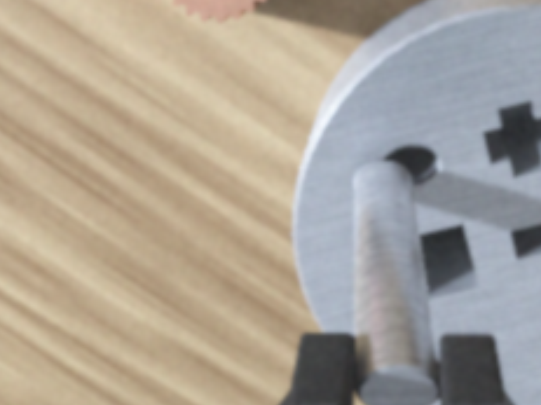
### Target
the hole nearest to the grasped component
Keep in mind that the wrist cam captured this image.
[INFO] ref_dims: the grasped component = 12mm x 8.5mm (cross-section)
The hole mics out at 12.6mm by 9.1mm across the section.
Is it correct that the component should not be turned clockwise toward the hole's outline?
Yes

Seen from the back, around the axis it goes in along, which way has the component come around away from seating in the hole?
Clockwise

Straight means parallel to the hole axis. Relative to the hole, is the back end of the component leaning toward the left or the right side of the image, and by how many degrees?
Toward the right side, 3 degrees

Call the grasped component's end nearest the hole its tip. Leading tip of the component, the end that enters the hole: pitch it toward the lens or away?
Away

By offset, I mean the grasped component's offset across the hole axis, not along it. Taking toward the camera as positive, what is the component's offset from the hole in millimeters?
-1.6 mm

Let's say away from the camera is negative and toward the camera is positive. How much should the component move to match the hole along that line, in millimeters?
+1.6 mm

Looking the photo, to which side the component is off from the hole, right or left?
Left

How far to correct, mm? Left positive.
-5.9 mm

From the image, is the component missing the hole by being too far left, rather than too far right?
Yes
